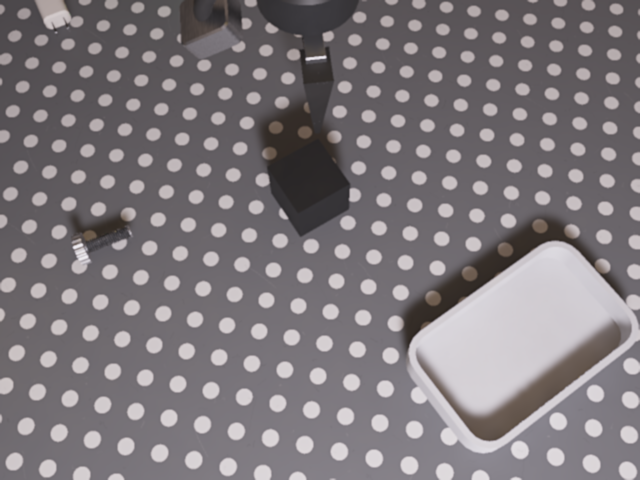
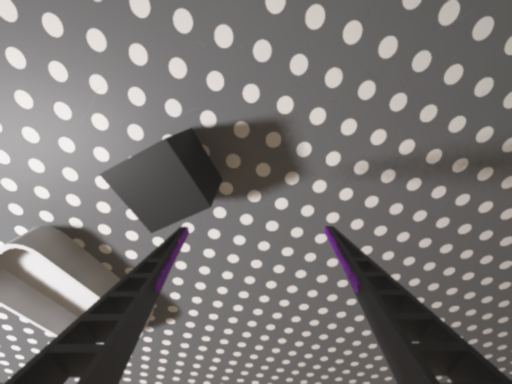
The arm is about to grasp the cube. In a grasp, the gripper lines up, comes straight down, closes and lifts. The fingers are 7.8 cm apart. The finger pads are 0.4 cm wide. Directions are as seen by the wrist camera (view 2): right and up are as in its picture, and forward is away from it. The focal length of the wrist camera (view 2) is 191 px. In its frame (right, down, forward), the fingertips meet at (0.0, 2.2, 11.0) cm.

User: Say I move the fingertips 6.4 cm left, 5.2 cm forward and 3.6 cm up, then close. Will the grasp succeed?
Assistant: Yes

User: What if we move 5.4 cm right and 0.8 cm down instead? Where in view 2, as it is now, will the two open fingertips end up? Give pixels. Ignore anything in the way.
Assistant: (283, 244) and (419, 243)
